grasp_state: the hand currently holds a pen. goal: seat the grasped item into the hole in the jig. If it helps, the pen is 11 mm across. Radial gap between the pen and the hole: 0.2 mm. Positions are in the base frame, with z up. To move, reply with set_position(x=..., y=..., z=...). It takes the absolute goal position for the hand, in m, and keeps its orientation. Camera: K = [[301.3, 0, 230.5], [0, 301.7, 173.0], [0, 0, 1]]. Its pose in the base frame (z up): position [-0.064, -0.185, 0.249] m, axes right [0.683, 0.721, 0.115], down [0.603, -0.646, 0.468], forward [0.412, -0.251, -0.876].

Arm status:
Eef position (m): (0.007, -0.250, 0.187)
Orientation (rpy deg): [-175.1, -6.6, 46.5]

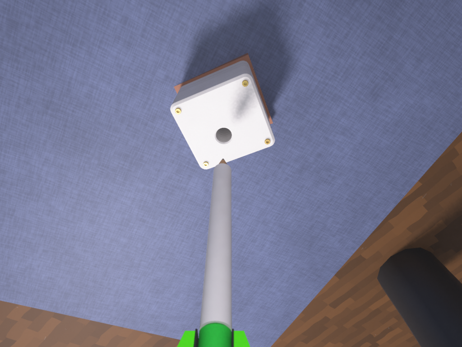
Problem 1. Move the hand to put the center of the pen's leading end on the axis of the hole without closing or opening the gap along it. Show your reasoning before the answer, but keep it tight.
Now at (0.007, -0.250, 0.187)
Move by (-0.005, 0.005, 0.000)
x: 0.007 - 0.005 = 0.002
y: -0.250 + 0.005 = -0.245
z: 0.187 + 0.000 = 0.187
Final answer: set_position(x=0.002, y=-0.245, z=0.187)
